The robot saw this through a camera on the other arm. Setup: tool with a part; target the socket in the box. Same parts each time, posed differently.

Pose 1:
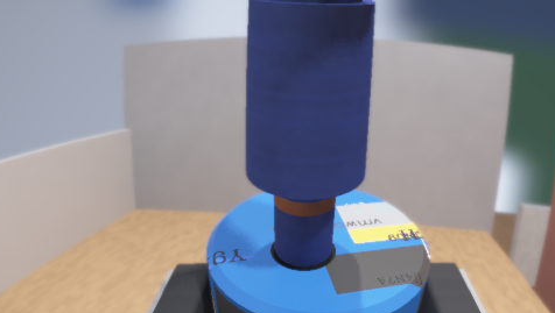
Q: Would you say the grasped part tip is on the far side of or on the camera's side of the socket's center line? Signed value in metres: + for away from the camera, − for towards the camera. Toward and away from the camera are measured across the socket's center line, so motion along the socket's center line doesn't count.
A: 0.0000
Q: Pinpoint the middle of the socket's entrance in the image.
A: (303, 249)

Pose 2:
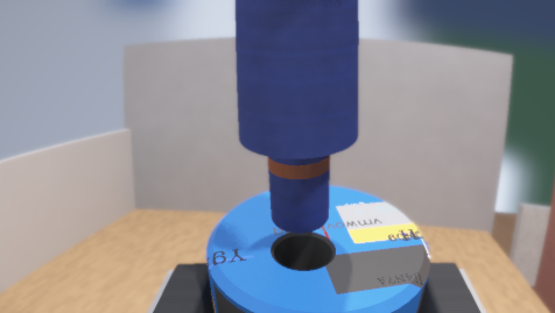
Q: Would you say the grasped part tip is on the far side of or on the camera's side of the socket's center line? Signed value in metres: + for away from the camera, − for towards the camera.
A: 0.0040
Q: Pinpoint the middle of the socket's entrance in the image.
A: (303, 249)

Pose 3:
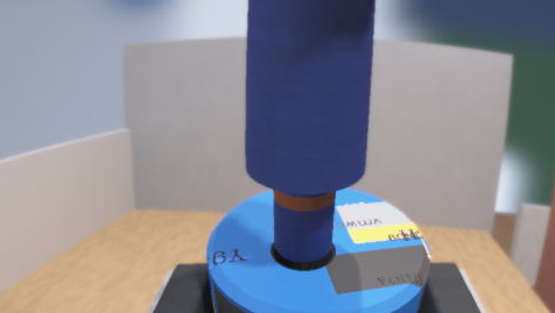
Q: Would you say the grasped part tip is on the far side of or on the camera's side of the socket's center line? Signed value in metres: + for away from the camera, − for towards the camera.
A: 0.0001
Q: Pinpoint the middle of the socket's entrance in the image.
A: (303, 249)
